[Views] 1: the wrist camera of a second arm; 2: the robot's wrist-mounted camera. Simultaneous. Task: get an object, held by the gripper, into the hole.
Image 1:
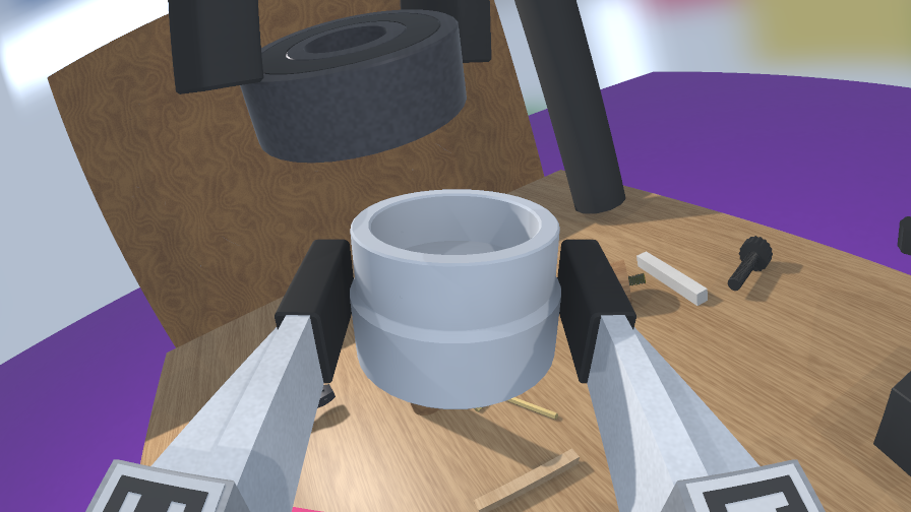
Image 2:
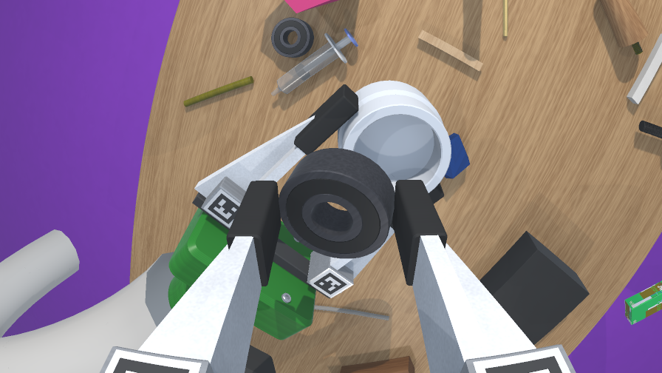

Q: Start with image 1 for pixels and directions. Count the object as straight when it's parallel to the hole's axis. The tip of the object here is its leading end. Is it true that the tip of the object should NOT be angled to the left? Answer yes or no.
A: no
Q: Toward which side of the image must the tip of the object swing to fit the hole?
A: Left
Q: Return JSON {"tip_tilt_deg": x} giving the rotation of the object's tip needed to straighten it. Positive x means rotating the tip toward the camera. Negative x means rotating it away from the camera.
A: {"tip_tilt_deg": 16}
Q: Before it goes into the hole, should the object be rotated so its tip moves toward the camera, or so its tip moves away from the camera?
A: It should be rotated so its tip moves toward the camera.
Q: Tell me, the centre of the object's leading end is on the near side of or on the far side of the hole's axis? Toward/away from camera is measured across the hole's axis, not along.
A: Near side
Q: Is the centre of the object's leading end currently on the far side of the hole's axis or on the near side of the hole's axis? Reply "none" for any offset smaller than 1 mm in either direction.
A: Near side
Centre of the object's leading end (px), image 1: (360, 108)
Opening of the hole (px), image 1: (454, 219)
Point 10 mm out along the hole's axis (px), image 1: (454, 171)
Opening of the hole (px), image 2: (398, 158)
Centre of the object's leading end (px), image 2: (342, 194)
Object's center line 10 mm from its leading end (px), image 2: (333, 215)
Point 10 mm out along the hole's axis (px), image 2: (402, 170)
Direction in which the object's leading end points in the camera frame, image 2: [0.28, -0.59, 0.76]
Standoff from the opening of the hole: 24.8 mm
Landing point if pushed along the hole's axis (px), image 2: (341, 159)
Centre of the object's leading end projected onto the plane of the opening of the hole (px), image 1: (370, 251)
